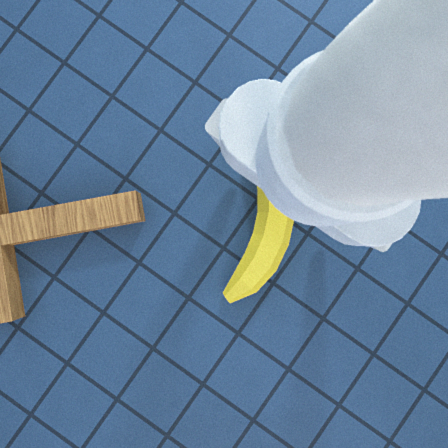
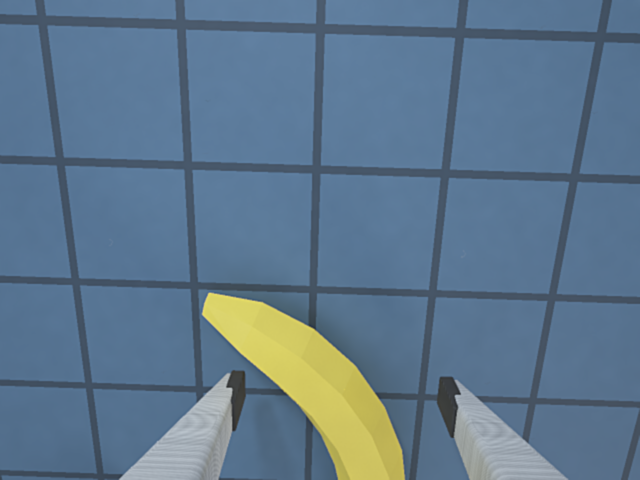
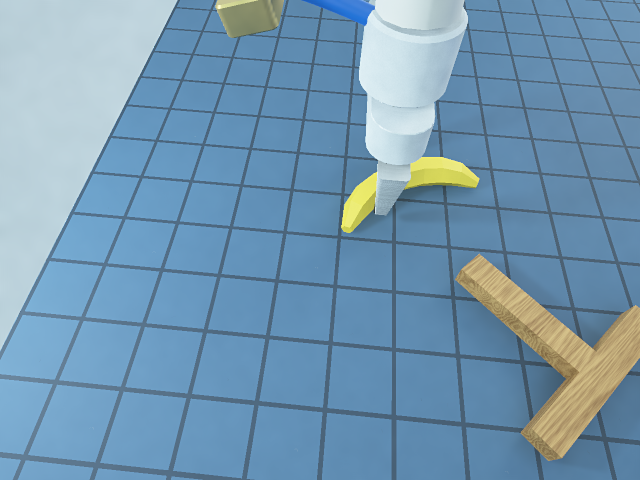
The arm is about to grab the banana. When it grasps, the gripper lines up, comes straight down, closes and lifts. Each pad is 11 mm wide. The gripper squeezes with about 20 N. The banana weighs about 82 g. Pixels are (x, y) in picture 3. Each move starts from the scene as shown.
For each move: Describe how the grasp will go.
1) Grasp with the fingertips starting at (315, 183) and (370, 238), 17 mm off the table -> It slips out as the fingers close.
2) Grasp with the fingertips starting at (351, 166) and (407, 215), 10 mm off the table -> It's held firmly, and lifts cleanly.
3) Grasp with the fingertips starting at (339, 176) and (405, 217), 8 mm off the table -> It's held firmly, and lifts cleanly.
